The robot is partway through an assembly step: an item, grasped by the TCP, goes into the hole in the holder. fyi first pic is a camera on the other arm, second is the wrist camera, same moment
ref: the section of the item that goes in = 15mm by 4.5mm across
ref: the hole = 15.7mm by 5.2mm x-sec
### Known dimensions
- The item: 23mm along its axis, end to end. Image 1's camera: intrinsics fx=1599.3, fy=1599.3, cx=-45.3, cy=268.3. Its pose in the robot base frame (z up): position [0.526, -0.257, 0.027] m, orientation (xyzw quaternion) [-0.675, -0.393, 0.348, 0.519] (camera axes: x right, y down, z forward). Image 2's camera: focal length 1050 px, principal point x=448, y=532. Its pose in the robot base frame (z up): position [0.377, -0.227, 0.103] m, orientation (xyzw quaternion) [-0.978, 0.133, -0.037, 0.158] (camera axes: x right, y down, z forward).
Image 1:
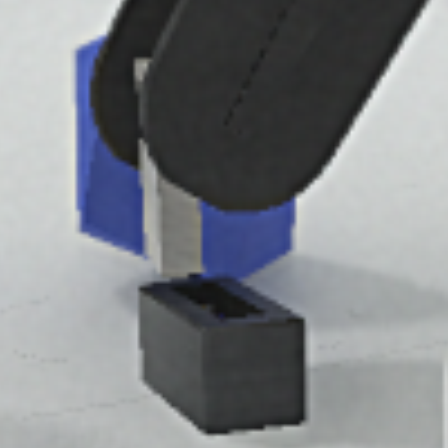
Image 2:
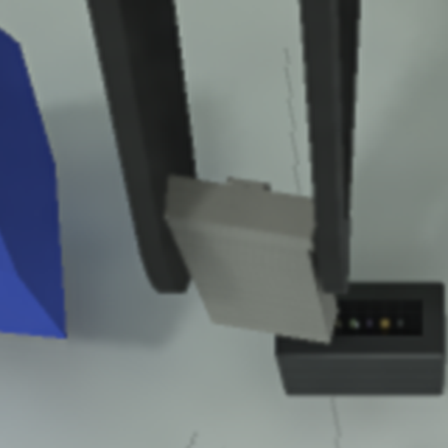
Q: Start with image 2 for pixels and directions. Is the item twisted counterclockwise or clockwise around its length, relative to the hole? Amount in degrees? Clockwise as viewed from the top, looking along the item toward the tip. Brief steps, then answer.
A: Across its tip, its midline runs from x=217, y=309 to x=333, y=328
Matched to the hole, that would run from x=215, y=319 to x=335, y=317
So it's rolled about 12° clockwise
Final answer: 12° clockwise
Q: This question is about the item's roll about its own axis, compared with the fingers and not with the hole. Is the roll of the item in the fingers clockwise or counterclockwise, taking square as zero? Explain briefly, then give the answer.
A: Across its tip, its midline runs from x=217, y=309 to x=333, y=328
Square in the fingers, that would run from x=215, y=319 to x=335, y=317
So it's rolled about 12° clockwise
Final answer: clockwise
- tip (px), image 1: x=173, y=265
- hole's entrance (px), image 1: x=217, y=300
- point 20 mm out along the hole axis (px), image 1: x=212, y=114
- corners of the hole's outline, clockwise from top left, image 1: x=169, y=287, x=214, y=282, x=269, y=314, x=220, y=319
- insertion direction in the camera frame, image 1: [0.06, 0.97, 0.22]
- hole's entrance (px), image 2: x=360, y=317
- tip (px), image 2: x=275, y=318
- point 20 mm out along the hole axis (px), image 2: x=351, y=223
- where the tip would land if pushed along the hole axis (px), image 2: x=276, y=325
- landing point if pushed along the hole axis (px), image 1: x=173, y=280
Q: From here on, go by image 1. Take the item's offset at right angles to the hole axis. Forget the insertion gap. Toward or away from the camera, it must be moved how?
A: Toward the camera
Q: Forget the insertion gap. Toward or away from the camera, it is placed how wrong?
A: Too far away from the camera
